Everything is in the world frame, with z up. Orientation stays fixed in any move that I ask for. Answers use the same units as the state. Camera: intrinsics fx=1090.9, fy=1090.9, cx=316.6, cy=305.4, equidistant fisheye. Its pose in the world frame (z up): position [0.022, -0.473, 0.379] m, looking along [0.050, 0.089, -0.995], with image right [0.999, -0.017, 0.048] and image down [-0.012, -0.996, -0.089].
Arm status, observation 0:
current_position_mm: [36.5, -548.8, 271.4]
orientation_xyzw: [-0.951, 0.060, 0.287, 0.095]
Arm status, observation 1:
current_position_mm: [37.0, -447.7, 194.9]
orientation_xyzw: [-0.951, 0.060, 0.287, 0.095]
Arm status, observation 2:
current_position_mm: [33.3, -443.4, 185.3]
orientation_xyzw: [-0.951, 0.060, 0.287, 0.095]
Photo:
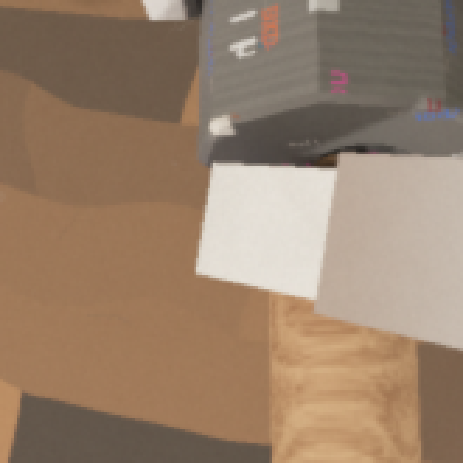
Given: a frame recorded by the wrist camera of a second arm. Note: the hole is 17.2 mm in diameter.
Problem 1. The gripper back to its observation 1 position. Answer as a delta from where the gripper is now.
[3.7, -4.3, 9.6]

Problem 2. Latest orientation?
[-0.951, 0.060, 0.287, 0.095]
